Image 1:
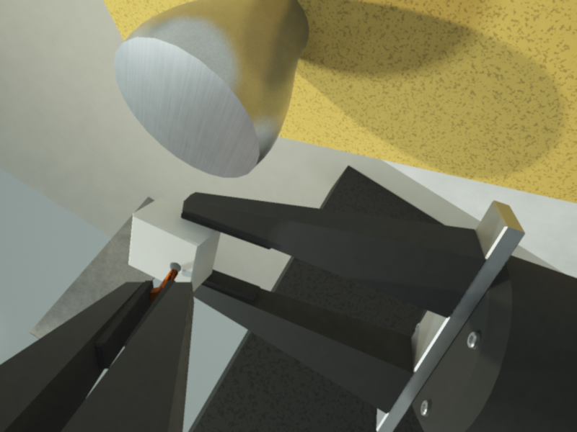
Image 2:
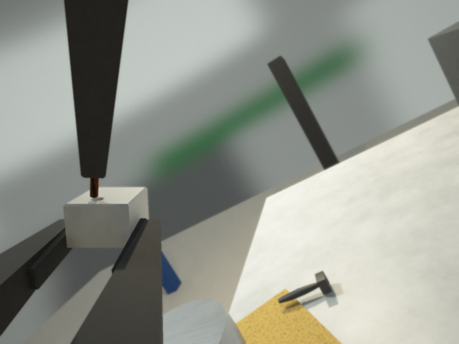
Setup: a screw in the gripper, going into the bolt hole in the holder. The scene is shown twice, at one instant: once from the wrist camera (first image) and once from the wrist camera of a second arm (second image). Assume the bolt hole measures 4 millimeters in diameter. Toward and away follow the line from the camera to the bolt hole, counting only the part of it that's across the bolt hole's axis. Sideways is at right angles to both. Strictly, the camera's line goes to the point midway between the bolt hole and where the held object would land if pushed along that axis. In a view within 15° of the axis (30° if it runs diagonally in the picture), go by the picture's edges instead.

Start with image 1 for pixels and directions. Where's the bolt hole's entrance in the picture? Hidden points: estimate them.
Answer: [175, 267]

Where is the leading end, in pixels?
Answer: [174, 272]

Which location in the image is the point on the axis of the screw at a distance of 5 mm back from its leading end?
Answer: [169, 279]

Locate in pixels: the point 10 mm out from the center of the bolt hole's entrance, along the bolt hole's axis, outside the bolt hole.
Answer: [158, 283]

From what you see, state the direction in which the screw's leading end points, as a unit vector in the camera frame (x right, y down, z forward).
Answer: [0.04, -0.31, 0.95]

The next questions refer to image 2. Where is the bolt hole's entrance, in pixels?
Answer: [97, 199]

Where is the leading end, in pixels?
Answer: [94, 196]

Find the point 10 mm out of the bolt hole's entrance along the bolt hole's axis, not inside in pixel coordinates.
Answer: [95, 172]

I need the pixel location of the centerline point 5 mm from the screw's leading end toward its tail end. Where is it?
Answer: [94, 184]

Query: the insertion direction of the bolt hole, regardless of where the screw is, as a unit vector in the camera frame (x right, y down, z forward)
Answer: [0.00, 0.98, 0.19]

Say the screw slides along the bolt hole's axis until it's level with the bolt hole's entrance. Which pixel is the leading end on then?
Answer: [94, 199]

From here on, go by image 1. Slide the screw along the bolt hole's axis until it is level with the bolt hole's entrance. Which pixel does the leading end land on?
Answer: [176, 270]

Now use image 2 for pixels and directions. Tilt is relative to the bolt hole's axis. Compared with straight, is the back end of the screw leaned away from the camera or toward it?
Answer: Toward the camera

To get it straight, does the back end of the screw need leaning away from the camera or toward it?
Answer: Away from the camera
